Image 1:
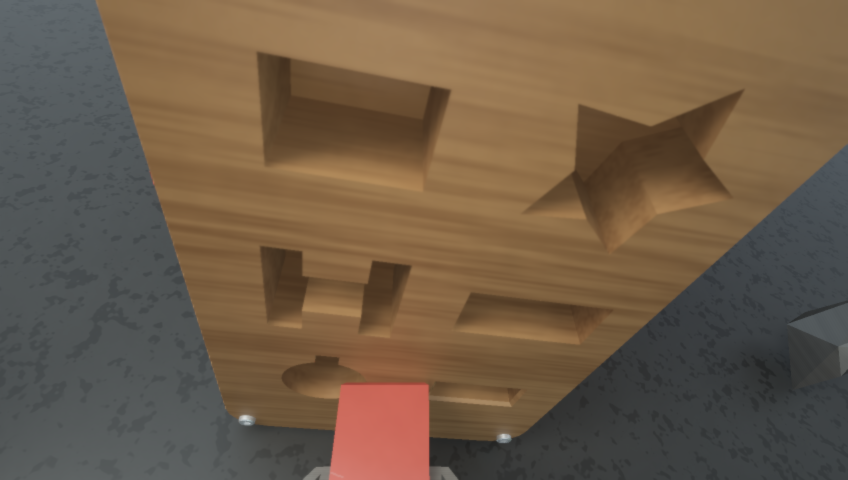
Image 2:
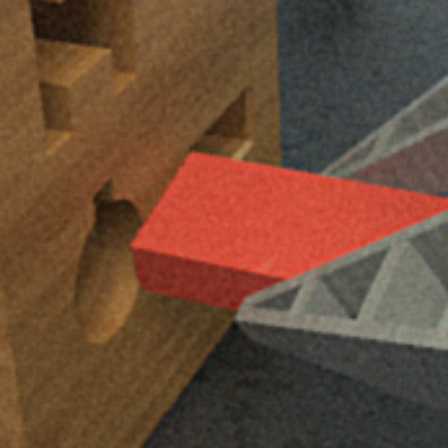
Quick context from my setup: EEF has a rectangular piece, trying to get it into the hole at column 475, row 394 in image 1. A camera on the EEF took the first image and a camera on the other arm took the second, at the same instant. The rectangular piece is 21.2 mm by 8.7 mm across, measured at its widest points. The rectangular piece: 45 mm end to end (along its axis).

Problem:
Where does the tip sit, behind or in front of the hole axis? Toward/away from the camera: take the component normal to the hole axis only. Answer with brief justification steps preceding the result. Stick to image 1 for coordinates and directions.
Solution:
Image 1: tip at (386, 387), hole at (475, 394)
Image 2: tip at (160, 218), hole at (223, 145)
Let g be the gap along the axis, d the offset away from image 1's camera, and s the offset to the right in image 1
s ≈ -22.7 mm
In image 1 it looks -2.7 mm out along the axis: 0.92 g + 0.38 d + 0.04 s = -2.7
In image 2 it looks 12.1 mm across the axis (down is positive): 0.72 d - 0.7 s = 12.1
Solving: g = 0.2 mm, d = -5.3 mm
Final answer: in front
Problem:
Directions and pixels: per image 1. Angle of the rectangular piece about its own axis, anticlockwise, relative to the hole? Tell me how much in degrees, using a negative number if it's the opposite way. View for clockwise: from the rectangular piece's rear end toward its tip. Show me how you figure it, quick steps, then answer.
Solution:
Across its tip, its midline runs from (348, 387) to (424, 387)
Matched to the hole, that would run from (348, 384) to (423, 391)
So it's rolled about 12° anticlockwise
Final answer: +12
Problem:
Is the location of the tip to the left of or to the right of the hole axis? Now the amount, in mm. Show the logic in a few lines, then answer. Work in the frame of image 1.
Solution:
Tip at (386, 387), hole at (475, 394)
Gap along the axis ≈ 0.2 mm
Pushed straight in, it lands at (386, 387)
Its miss has a component of 89.0 px to the left
Scale that way ≈ 3.92 px/mm
Offset = 89.0 / 3.92 = 22.7 mm
Final answer: 22.7 mm left
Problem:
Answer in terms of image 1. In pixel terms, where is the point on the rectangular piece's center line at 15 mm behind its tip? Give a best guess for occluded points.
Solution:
(382, 451)
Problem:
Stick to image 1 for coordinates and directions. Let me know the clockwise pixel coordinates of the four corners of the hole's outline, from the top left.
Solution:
(437, 383), (523, 390), (509, 405), (429, 398)
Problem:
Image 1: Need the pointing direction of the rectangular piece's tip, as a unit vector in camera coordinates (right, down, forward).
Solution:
[0.00, -0.75, 0.66]
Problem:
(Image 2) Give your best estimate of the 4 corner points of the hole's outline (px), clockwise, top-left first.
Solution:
(249, 88), (251, 141), (195, 206), (192, 150)
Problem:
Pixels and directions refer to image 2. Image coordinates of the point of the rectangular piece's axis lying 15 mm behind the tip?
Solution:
(253, 236)
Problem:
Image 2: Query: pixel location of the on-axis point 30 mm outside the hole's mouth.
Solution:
(402, 177)
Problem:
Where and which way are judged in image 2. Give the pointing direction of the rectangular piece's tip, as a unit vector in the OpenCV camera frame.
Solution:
[-0.92, -0.18, 0.34]
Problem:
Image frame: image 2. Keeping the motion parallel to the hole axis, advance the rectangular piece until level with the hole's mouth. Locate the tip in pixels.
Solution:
(159, 217)
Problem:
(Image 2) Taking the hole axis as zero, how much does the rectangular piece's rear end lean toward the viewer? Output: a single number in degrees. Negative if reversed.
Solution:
0
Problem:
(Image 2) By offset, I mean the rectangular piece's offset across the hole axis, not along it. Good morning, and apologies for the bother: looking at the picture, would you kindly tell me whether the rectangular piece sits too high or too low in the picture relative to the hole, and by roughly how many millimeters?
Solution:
Too low, by 12.6 mm
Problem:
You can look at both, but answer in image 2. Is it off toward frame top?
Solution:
No
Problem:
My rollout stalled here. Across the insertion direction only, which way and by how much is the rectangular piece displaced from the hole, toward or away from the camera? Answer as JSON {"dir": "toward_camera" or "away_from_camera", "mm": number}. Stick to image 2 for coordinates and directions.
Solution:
{"dir": "toward_camera", "mm": 19.6}
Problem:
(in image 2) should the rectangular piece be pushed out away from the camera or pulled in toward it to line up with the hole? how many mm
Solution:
pushed out away from the camera, 19.6 mm
